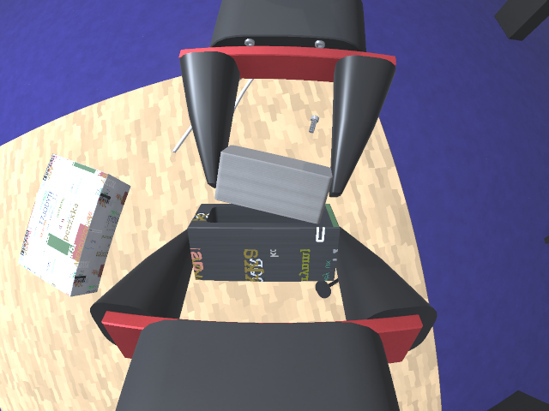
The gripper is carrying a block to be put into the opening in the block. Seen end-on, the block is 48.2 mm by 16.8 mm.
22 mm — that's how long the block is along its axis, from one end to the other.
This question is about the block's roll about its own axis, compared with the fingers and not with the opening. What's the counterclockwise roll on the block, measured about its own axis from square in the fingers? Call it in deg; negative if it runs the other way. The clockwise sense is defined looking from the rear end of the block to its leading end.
-0.2
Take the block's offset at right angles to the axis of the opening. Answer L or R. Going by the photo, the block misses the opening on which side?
R
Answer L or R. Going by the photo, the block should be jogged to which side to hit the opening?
L
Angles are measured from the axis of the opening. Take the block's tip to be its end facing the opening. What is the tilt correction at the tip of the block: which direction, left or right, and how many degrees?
Right, 11.4°
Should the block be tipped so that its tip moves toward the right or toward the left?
Its tip should move toward the right.
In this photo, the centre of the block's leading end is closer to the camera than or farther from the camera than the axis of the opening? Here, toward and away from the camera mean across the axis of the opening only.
closer
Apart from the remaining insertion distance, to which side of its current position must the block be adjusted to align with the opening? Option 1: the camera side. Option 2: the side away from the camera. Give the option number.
2
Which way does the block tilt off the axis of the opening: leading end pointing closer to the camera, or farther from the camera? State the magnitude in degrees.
1.2° farther
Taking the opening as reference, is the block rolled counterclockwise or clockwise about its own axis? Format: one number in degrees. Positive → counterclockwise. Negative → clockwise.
-7.4
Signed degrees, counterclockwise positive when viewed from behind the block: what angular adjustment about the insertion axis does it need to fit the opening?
+7.4
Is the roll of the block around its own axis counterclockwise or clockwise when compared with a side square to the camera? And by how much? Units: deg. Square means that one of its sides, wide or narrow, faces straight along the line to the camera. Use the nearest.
3.9° clockwise
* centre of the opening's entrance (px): (260, 214)
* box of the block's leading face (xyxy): [213, 187, 319, 225]
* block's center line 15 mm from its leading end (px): (275, 174)
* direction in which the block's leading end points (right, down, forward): [-0.20, 0.89, 0.40]
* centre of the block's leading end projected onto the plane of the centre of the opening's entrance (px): (268, 215)
